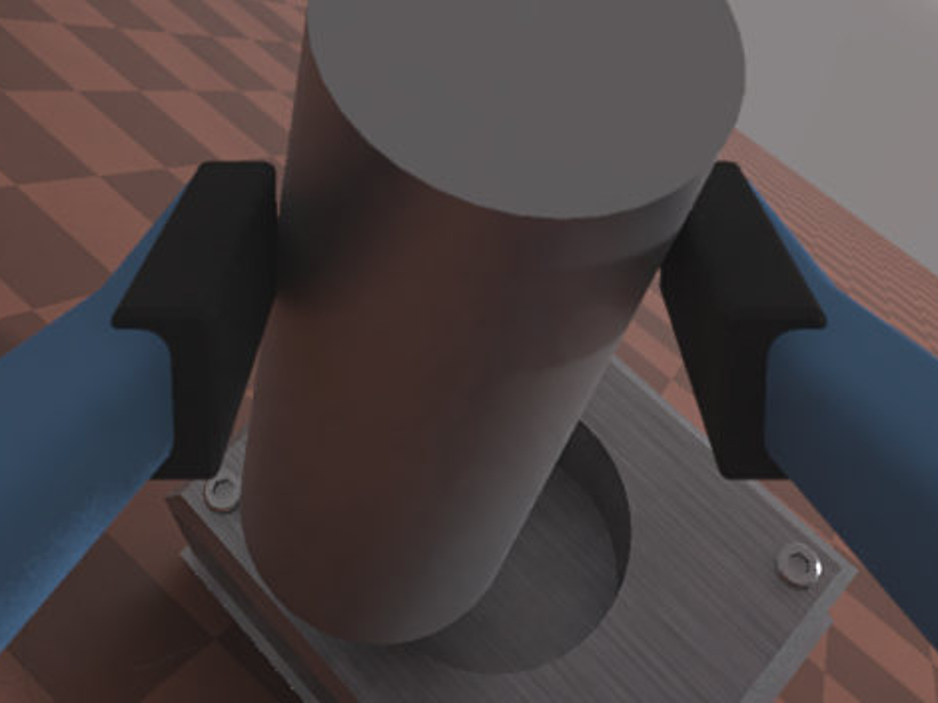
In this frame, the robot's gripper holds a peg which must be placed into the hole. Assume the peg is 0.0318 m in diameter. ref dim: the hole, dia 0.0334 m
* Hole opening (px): (493, 521)
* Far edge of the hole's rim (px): (483, 387)
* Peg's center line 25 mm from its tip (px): (409, 401)
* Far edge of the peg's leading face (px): (373, 367)
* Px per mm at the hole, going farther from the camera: 8.6
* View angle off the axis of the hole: 17°
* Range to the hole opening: 18.3 cm
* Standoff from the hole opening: 10 mm
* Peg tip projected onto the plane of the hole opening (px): (382, 524)
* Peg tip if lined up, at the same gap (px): (495, 494)
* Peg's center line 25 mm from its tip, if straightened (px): (366, 416)
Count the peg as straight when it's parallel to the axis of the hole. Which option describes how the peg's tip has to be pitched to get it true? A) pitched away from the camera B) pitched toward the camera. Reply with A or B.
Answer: A
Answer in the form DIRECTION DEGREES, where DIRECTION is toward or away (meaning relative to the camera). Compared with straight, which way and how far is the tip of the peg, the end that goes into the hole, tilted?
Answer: toward 3
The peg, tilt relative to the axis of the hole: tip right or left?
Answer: Left
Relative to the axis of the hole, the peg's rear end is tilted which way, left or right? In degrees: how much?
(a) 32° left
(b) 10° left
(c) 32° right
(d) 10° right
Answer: d
